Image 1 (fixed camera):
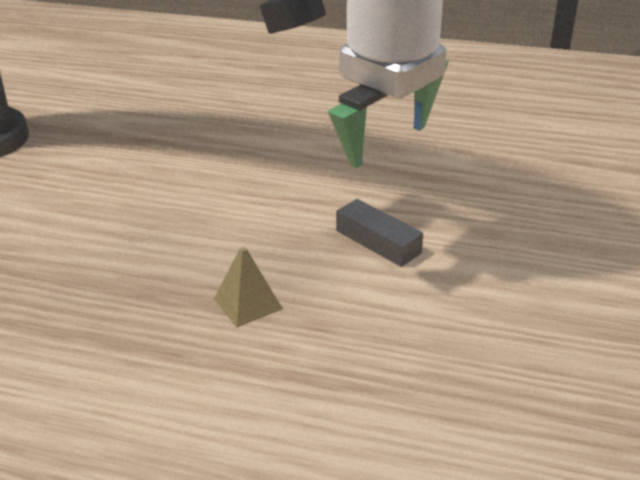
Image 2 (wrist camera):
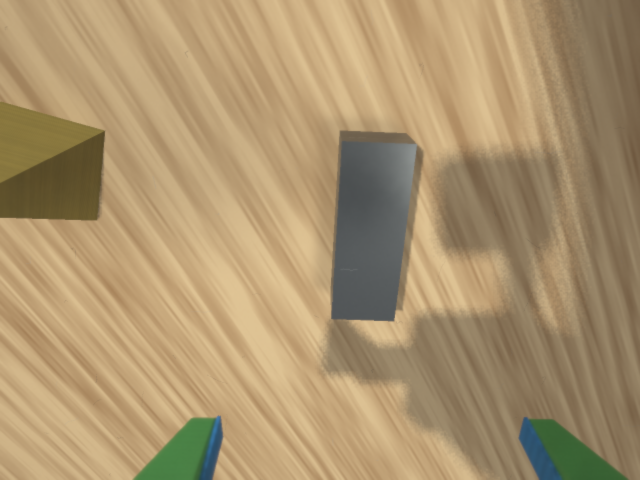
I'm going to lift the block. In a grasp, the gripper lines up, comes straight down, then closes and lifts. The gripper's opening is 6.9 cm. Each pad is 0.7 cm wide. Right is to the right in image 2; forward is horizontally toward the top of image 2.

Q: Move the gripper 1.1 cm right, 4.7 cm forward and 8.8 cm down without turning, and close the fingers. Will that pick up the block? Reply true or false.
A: true

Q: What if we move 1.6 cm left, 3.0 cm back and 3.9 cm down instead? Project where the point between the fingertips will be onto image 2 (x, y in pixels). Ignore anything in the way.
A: [309, 399]

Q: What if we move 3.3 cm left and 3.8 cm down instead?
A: [251, 330]

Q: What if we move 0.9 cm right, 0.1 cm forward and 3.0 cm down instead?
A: [392, 344]

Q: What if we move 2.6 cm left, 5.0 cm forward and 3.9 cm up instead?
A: [183, 364]
